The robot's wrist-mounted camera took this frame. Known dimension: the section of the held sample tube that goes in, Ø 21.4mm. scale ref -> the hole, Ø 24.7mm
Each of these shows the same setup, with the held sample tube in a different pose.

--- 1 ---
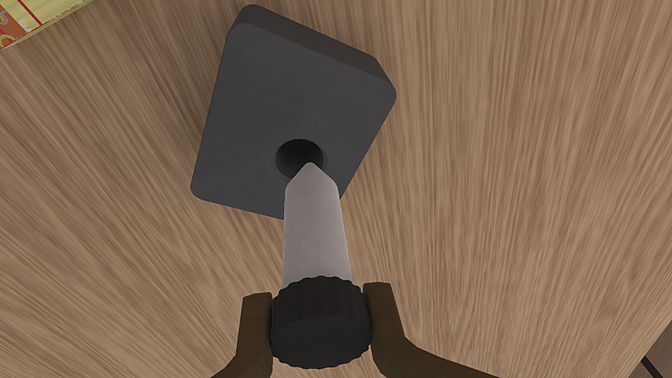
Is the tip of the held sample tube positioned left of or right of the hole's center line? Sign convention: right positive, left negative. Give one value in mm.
4.7
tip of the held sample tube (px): (309, 167)

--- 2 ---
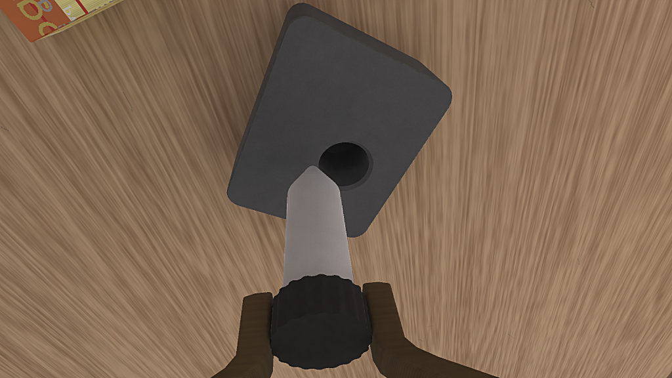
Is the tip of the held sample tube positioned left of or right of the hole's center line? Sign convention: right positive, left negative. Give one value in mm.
-14.8
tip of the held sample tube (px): (312, 170)

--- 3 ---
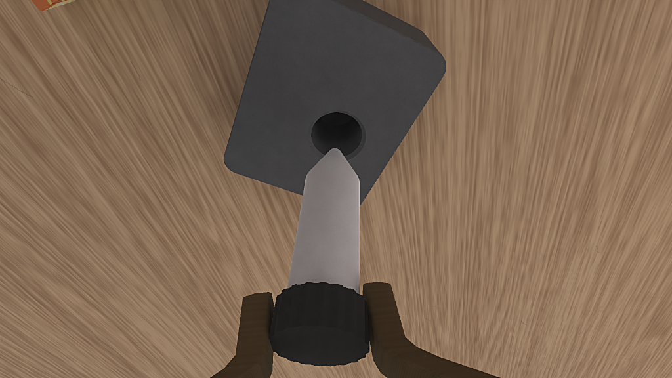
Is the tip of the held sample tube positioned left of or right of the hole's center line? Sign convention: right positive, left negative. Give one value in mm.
-0.8
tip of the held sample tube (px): (334, 153)

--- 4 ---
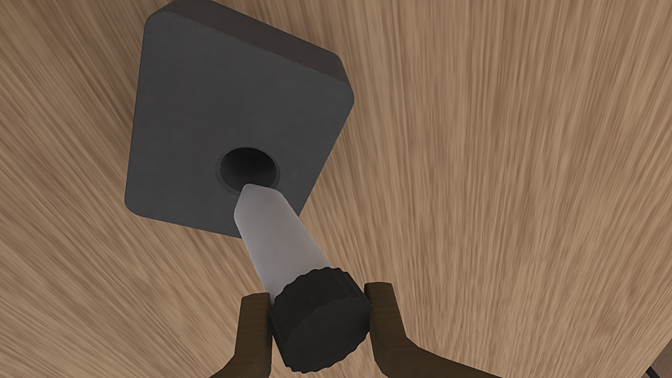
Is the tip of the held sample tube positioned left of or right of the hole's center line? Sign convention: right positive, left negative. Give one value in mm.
1.3
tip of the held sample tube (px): (248, 188)
